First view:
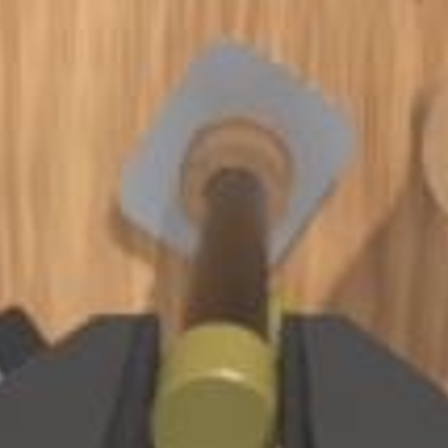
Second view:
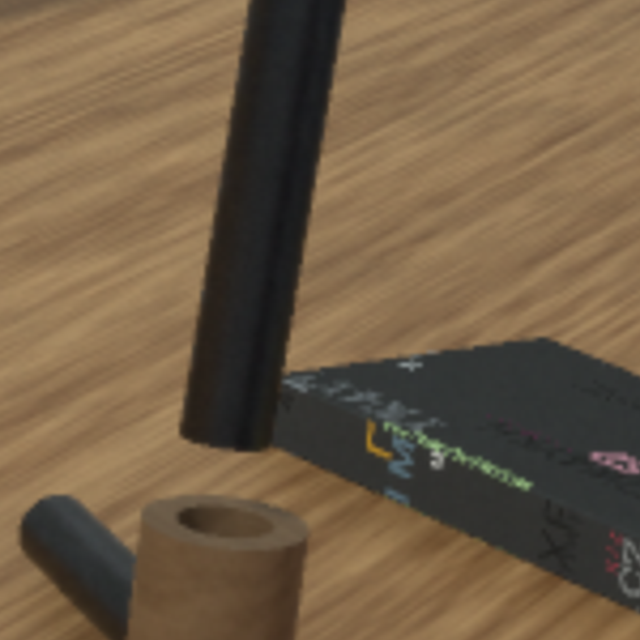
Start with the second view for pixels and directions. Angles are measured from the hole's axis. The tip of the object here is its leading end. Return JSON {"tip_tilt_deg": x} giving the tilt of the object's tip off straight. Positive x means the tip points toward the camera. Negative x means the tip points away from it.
{"tip_tilt_deg": 5}
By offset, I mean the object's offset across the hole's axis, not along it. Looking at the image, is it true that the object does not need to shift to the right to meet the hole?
No
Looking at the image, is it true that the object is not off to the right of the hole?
Yes
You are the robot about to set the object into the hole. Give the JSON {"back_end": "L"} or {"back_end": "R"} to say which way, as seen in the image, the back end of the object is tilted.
{"back_end": "R"}
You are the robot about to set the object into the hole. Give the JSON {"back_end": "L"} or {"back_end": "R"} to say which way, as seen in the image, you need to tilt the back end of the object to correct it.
{"back_end": "L"}
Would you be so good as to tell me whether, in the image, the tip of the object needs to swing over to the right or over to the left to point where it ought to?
It needs to swing 2° over to the right.
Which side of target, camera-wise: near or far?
Near.
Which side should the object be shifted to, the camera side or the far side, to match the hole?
The far side, 1.8 mm.
